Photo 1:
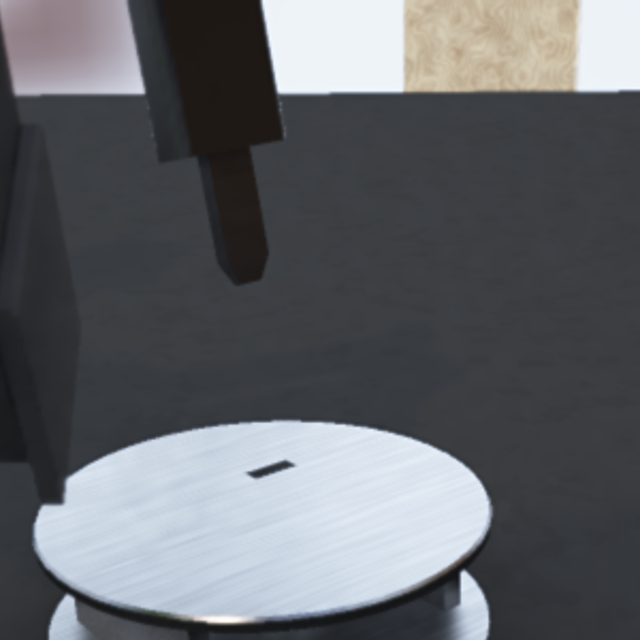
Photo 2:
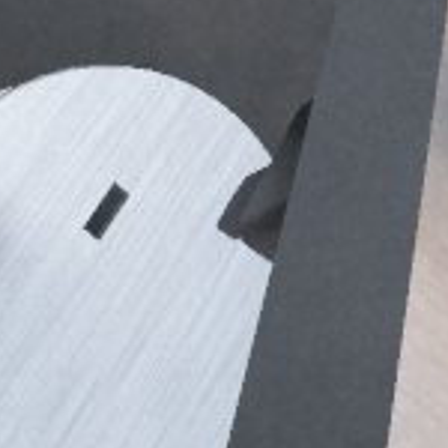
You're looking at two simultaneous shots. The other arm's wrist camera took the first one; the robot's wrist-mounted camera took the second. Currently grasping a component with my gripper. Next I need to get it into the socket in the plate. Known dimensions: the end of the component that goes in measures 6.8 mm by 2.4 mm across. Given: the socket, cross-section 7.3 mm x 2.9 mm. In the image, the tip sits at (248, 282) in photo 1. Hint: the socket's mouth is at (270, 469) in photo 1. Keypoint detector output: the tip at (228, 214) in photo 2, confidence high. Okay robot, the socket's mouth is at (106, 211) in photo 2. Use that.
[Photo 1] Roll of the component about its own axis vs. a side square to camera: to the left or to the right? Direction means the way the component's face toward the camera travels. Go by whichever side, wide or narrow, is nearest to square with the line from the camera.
right

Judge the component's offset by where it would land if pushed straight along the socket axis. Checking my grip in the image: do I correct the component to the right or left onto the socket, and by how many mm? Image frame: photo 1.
Right, 1.7 mm

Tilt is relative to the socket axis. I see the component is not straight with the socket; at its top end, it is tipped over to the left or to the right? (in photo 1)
It is tipped to the left.

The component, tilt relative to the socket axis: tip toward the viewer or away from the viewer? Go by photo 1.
toward

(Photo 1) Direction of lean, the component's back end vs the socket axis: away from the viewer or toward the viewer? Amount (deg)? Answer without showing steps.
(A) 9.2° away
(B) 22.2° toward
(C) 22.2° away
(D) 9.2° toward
A

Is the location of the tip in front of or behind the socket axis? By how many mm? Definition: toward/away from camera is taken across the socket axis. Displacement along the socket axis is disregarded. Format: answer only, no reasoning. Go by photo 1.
2.6 mm in front

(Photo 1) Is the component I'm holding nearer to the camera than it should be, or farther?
It's nearer than it should be.
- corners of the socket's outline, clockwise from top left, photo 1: (244, 473), (285, 459), (297, 465), (255, 479)
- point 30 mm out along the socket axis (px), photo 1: (259, 263)
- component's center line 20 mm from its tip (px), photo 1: (219, 127)
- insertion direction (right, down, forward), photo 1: [0.05, 0.90, 0.43]
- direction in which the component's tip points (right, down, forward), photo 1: [0.18, 0.94, 0.28]
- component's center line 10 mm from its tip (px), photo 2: (266, 195)
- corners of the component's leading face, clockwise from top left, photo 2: (230, 197), (239, 203), (225, 230), (216, 224)
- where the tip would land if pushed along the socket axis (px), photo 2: (101, 235)
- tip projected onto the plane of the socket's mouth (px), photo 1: (259, 477)

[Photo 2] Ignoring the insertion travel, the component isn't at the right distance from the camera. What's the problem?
It's too close to the camera.

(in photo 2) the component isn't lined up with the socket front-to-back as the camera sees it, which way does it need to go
back, away from the camera

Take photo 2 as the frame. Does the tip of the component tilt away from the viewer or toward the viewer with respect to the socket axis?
away

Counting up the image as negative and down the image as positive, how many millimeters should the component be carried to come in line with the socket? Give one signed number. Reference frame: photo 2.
-2.9 mm

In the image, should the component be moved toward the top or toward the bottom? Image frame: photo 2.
Top
